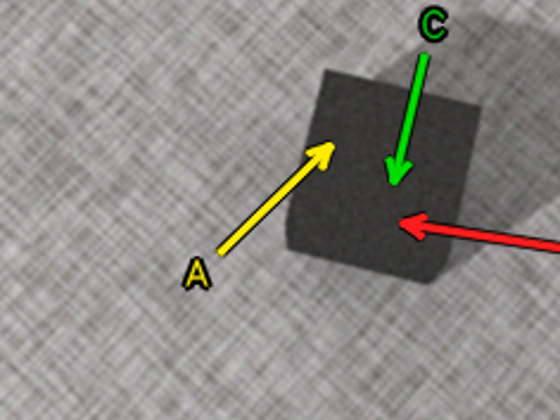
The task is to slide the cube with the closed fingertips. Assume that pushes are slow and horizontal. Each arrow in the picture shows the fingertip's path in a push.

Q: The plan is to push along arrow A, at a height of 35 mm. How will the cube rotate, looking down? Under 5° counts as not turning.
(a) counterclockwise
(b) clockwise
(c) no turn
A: b
